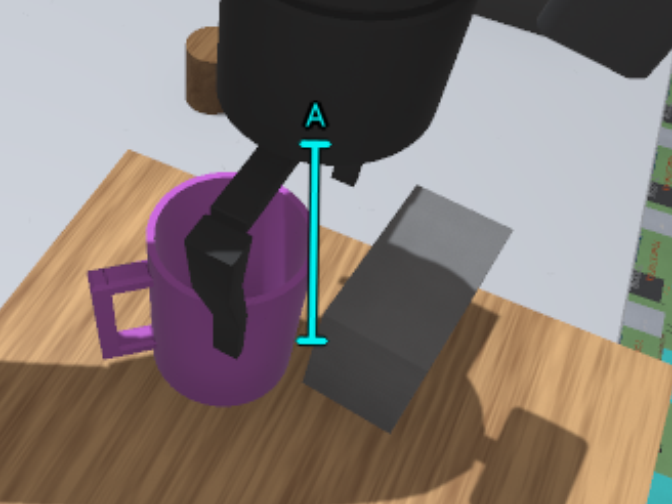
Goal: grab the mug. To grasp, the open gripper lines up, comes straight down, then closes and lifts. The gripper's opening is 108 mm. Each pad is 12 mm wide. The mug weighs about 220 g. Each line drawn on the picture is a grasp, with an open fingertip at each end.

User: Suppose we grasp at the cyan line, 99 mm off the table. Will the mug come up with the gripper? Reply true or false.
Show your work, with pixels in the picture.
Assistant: Open fingertips: (312, 340) and (315, 144)
Way in: clear.
Between the pads: nothing. They close 5 mm short of it.
Answer: false
